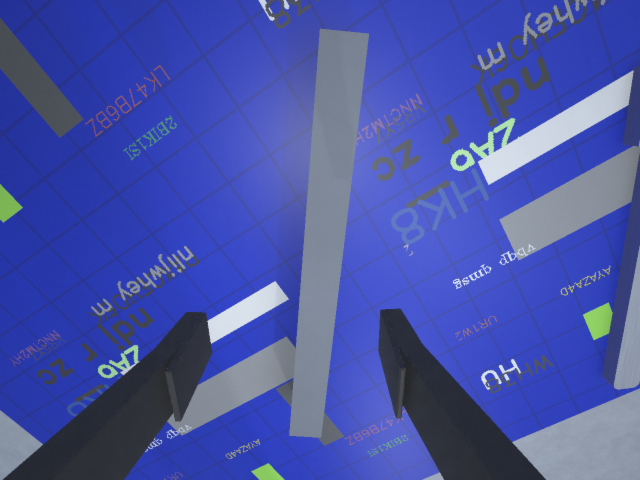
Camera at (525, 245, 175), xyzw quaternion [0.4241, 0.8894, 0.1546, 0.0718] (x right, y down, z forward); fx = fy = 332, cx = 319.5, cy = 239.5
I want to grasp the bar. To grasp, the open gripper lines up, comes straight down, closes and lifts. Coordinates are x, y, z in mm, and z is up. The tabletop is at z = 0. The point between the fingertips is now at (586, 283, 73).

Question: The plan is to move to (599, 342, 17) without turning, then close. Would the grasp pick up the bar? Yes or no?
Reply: No

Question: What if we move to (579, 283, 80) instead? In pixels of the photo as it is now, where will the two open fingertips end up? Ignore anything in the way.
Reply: (215, 331) and (397, 328)

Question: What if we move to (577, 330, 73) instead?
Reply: (326, 382) and (485, 379)

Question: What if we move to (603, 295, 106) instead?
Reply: (179, 463) and (390, 460)

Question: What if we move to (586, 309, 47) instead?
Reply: (277, 330) and (412, 328)

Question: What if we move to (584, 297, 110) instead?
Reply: (215, 439) and (447, 436)

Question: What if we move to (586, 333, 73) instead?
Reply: (318, 400) and (473, 398)

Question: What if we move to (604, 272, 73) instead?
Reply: (159, 350) and (325, 348)

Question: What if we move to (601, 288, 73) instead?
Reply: (199, 366) and (361, 364)
